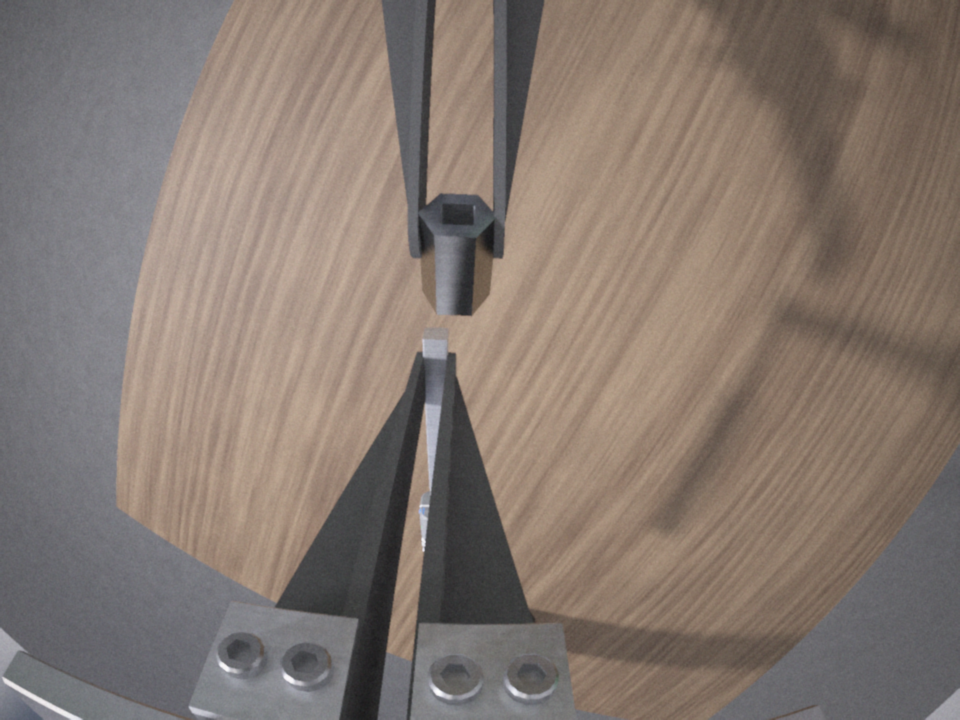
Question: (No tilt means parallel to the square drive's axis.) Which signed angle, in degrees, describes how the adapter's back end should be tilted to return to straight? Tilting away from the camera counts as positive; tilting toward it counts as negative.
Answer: +22.9°
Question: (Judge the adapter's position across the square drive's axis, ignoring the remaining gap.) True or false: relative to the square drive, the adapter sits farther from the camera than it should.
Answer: False
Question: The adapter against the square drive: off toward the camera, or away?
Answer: toward the camera
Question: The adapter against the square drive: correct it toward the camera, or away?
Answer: away
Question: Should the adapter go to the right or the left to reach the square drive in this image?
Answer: The left
